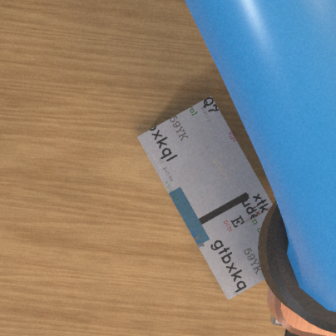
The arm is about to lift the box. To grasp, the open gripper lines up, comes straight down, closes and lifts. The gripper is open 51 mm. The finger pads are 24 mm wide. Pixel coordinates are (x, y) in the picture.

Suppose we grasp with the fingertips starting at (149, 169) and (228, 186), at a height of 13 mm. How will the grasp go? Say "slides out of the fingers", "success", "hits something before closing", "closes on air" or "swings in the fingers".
hits something before closing
